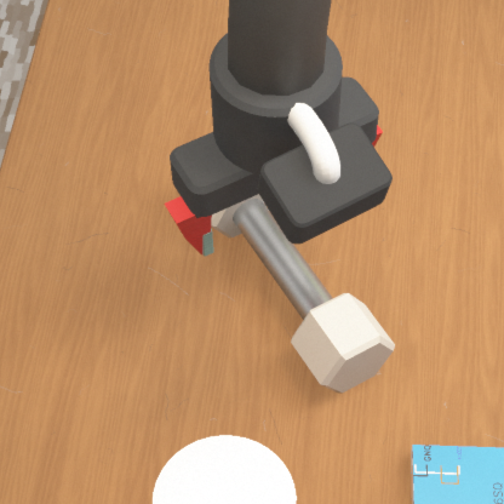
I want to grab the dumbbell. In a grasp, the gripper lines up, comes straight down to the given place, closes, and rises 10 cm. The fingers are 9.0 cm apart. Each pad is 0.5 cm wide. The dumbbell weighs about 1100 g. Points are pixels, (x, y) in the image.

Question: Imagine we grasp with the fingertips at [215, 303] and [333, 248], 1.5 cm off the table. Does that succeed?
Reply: Yes
